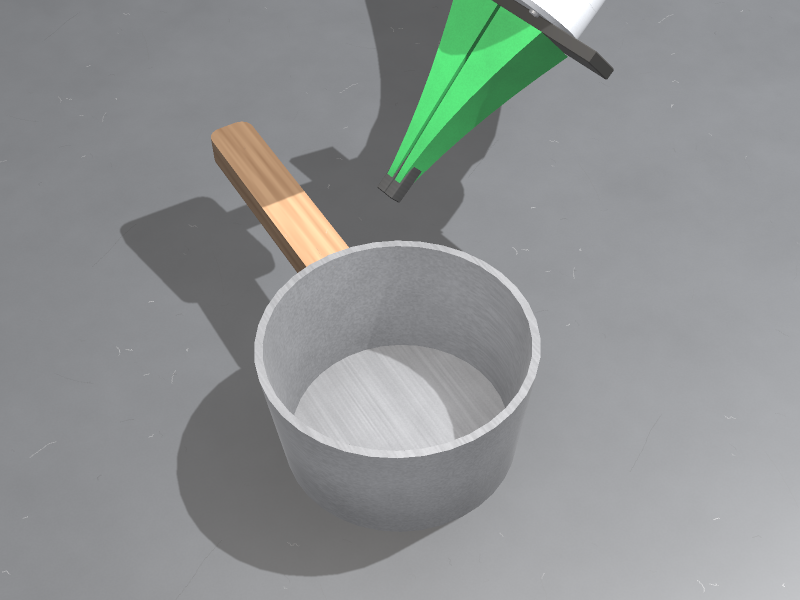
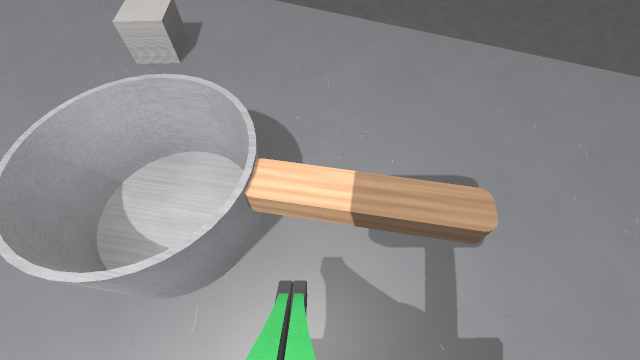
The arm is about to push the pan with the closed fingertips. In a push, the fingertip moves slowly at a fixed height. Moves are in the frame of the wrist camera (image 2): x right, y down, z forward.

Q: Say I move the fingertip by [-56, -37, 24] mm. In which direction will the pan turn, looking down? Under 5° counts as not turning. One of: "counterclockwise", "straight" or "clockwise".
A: straight

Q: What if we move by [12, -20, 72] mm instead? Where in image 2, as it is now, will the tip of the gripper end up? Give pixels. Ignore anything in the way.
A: [322, 215]

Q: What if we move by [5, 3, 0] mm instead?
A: [306, 296]

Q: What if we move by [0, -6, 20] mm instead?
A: [297, 260]

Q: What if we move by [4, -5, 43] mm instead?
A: [306, 250]
